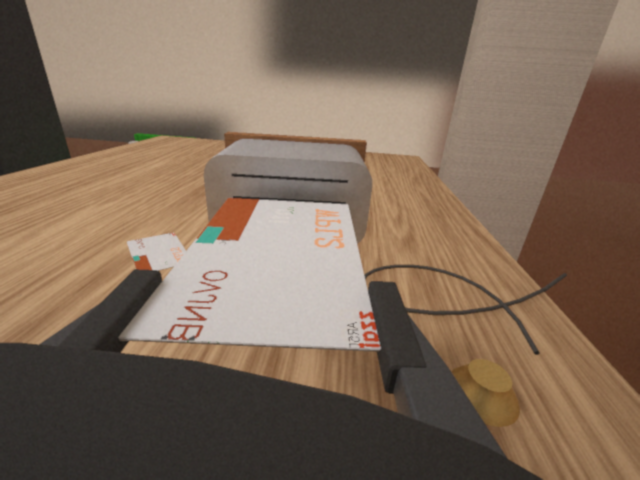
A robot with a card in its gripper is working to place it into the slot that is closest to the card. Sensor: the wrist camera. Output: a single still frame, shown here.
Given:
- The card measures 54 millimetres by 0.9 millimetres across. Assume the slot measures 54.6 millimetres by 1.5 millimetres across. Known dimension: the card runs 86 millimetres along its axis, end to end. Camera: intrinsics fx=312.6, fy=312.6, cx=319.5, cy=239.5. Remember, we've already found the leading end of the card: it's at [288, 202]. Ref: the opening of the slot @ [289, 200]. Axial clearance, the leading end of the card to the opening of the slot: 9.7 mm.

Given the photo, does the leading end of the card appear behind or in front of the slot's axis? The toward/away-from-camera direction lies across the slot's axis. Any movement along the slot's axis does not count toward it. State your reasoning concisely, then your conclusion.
Leading end at [288, 202], slot at [289, 200]
Gap along the axis ≈ 9.7 mm
Pushed straight in, it lands at [290, 195]
Its miss has a component of 5.0 px toward the viewer
Scale that way ≈ 1.97 px/mm
Offset = 5.0 / 1.97 = 2.5 mm
Final answer: in front
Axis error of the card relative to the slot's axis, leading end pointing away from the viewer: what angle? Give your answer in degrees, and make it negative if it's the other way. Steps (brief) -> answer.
Leading end at [288, 202]
50 mm back along its center line: [273, 257]
If it were straight, that would be at [273, 256]
The difference has a component of 1.2 px away from the viewer
At about 2.79 px/mm, that's 1.2 / 2.79 = 0.4 mm
Its tail end leans asin(0.4 / 50) = 0° that way
Final answer: 0
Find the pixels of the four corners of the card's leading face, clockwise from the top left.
[231, 198], [344, 204], [344, 206], [231, 199]
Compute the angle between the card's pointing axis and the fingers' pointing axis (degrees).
0°
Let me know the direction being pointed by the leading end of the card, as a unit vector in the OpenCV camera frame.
[0.00, -0.45, 0.89]
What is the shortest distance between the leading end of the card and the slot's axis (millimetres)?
2.6 mm
